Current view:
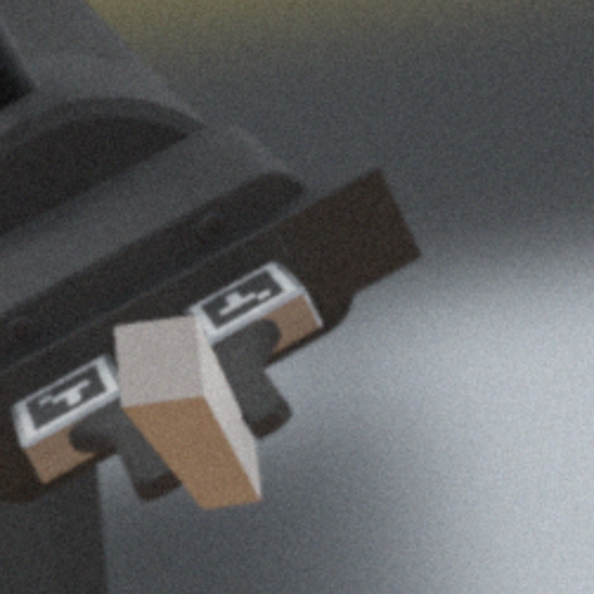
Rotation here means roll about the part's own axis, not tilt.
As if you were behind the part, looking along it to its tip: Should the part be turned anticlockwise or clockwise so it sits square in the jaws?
clockwise

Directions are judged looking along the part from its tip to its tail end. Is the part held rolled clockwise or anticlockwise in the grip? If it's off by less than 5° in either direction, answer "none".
clockwise

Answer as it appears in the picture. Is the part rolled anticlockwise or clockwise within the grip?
clockwise
